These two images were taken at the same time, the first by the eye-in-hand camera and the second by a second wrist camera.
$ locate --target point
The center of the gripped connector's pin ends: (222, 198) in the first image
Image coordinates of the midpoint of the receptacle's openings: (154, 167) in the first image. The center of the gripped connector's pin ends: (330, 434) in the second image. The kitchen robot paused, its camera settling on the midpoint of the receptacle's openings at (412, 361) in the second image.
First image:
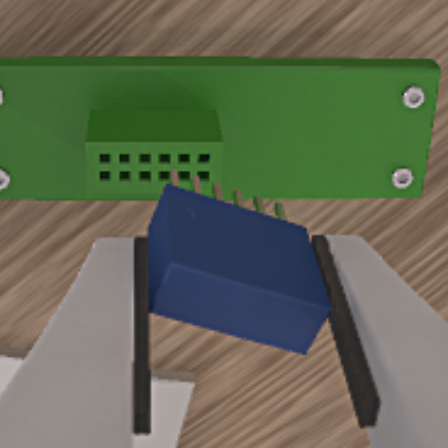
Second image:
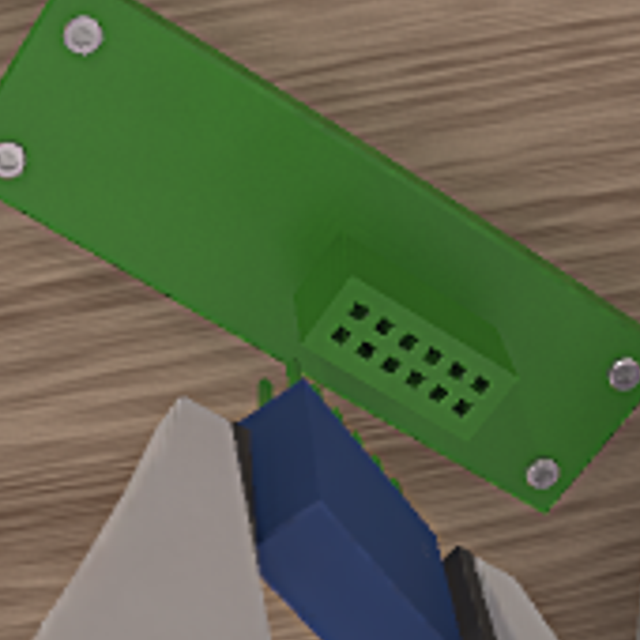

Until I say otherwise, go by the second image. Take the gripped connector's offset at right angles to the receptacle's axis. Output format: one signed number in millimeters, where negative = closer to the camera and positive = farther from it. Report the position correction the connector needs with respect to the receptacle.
4
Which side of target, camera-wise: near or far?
Near.
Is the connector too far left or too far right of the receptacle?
left
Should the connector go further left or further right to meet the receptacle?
right
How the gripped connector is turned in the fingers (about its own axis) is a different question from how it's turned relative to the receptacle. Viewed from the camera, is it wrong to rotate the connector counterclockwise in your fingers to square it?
No
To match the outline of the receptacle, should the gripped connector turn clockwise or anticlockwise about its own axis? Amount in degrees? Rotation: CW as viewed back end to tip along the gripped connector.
anticlockwise, 19.6°
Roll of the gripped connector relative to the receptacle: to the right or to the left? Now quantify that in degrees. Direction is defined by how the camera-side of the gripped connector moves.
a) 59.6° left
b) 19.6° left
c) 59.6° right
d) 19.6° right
d
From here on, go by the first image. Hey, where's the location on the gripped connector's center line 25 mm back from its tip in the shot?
(238, 291)
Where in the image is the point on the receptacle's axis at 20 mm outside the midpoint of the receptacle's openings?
(156, 226)
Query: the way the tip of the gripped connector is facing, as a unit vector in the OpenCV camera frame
[0.00, -0.41, 0.91]
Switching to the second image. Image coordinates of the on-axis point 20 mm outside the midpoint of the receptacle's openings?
(438, 450)
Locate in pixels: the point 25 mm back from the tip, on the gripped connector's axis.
(353, 581)
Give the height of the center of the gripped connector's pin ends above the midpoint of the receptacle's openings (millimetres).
19 mm
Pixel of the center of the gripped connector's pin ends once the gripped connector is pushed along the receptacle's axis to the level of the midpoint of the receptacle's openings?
(316, 349)
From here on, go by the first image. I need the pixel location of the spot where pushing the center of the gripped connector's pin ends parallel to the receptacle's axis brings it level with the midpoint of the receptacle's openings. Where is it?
(212, 144)
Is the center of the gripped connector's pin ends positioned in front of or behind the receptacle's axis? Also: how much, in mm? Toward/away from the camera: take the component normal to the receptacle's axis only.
in front, 3 mm
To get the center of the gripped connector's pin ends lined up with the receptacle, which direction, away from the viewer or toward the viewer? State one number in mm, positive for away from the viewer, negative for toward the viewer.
3
